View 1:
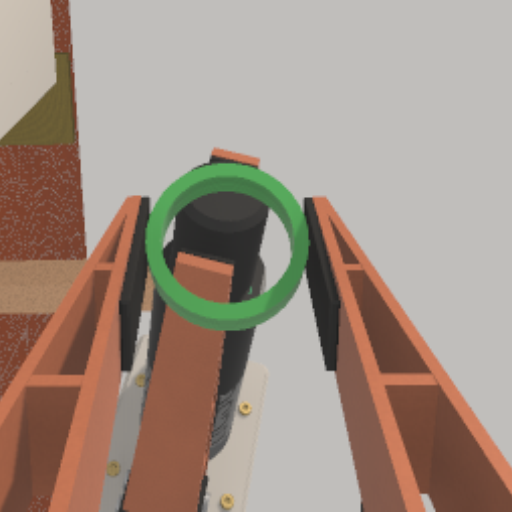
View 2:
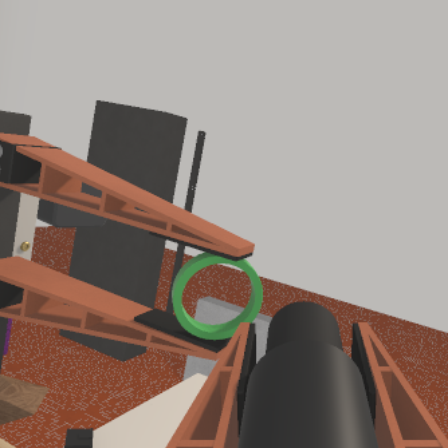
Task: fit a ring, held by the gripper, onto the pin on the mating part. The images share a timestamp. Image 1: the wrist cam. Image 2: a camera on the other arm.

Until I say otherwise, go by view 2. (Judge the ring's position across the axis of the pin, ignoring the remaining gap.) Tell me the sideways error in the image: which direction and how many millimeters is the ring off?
Left, 32.6 mm
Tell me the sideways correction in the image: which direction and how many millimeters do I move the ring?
Right, 32.6 mm
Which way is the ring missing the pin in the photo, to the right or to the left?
It's missing it to the left.
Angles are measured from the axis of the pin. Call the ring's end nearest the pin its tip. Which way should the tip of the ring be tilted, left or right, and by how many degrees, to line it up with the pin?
Left, 16 degrees
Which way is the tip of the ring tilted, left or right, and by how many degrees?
Right, 16 degrees
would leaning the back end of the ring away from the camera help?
no
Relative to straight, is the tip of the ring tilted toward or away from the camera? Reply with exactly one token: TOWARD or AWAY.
TOWARD
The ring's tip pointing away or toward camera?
toward
